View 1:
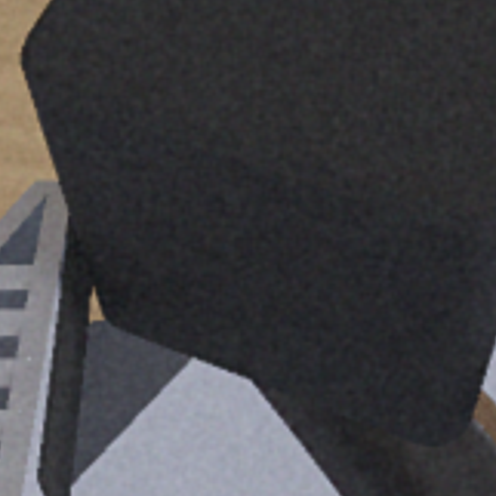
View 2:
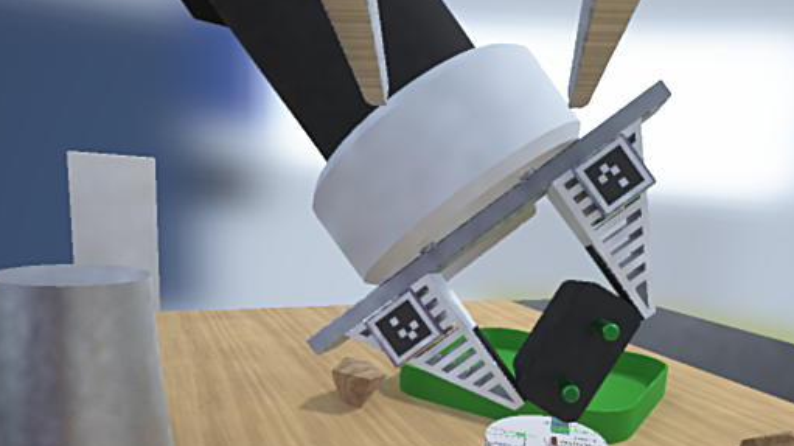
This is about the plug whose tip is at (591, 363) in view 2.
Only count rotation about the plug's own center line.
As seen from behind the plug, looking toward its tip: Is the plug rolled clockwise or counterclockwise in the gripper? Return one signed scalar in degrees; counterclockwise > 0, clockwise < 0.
-22

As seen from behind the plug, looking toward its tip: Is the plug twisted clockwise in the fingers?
Yes
